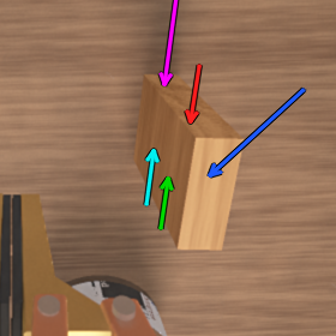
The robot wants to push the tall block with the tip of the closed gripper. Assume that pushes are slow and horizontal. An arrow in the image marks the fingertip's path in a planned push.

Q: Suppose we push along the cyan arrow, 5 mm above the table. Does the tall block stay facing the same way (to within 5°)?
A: Yes
